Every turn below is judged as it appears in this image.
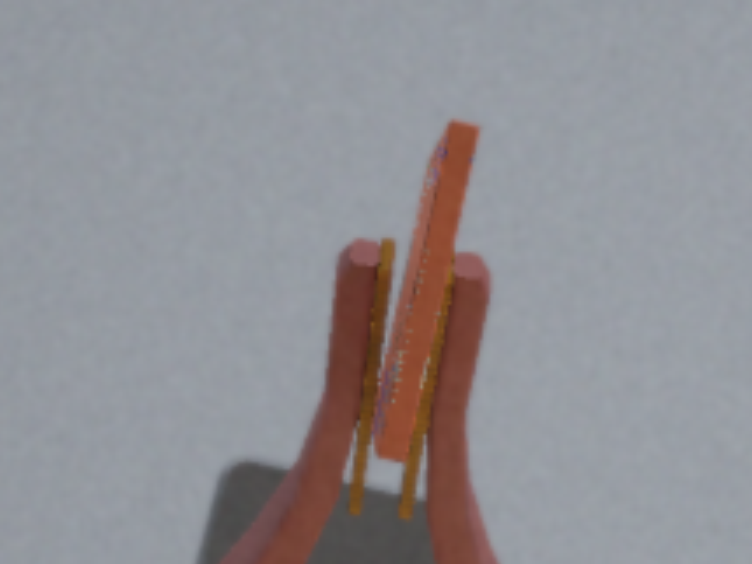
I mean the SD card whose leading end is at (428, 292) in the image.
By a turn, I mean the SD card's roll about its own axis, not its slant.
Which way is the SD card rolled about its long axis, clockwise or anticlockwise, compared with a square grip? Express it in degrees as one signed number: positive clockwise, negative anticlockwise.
6
